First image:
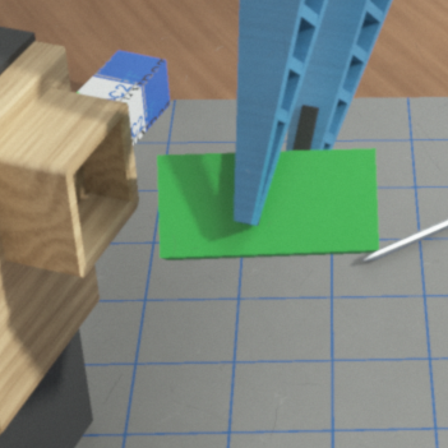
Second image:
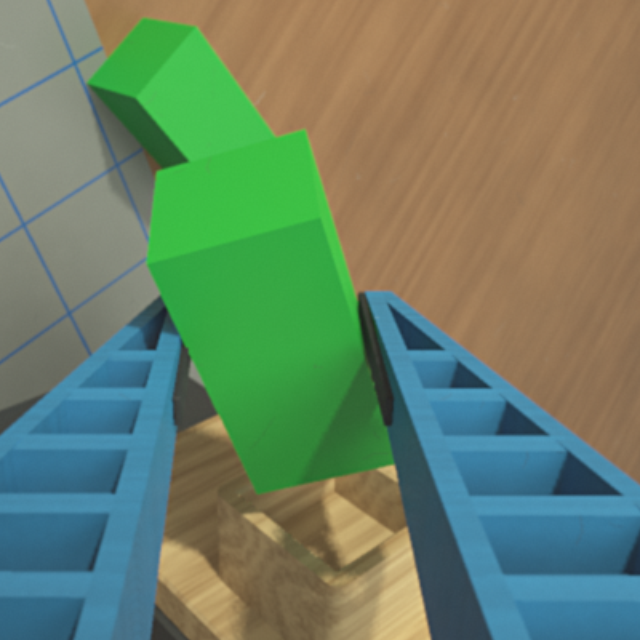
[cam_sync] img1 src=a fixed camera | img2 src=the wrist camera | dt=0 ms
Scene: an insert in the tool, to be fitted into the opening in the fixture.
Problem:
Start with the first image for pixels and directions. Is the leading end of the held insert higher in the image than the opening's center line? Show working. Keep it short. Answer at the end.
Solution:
Tip at [162, 209], opening at [104, 189]
Gap along the axis ≈ 13.9 mm
Pushed straight in, it lands at [108, 198]
Its miss has a component of 7.9 px toward the bottom of the picture
Scale that way ≈ 4.24 px/mm
Offset = 7.9 / 4.24 = 1.9 mm
=> no
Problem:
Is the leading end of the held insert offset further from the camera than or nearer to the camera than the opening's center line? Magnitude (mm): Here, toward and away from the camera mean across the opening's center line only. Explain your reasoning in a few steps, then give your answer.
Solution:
The first image: tip at [162, 209], opening at [104, 189]
The second image: tip at [319, 425], opening at [336, 497]
Let g be the gap along the axis, d the offset away from the first image's camera, and s the offset downward in the first image
s ≈ 1.9 mm
In the first image it looks 14.1 mm out along the axis: 0.91 g + 0.41 d = 14.1
In the second image it looks -3.5 mm across the axis (right is positive): -0.99 d - 0.12 s = -3.5
Solving: g = 14.0 mm, d = 3.3 mm
=> further, 3.3 mm
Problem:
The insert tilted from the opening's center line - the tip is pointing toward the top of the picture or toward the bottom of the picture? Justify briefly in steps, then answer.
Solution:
Tip at [162, 209]
30 mm back along its center line: [290, 205]
If it were straight, that would be at [282, 234]
The difference has a component of 30.4 px toward the top of the picture
At about 4.29 px/mm, that's 30.4 / 4.29 = 7.1 mm
Its tail end leans asin(7.1 / 30) = 14° that way, so its tip points toward the bottom of the picture
=> down
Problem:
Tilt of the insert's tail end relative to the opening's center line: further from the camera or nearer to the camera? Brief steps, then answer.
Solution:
If it were straight, the insert would be seen about 68° from end-on
It's seen about 85° from end-on
Its tail end leans 85 - 68 = 17° further from the camera, so its tip points nearer to the camera
=> further
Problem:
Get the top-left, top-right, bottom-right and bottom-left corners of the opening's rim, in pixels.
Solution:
[122, 118], [132, 201], [86, 260], [74, 175]
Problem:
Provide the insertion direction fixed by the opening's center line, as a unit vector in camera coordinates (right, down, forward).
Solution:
[-0.95, -0.19, 0.23]
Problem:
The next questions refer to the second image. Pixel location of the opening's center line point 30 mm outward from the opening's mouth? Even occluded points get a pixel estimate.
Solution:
[343, 348]
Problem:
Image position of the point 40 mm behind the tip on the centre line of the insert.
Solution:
[251, 246]
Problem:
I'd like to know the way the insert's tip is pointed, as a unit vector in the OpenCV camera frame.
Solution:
[0.30, 0.76, 0.57]
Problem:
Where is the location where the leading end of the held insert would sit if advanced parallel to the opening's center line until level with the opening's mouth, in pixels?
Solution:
[317, 490]
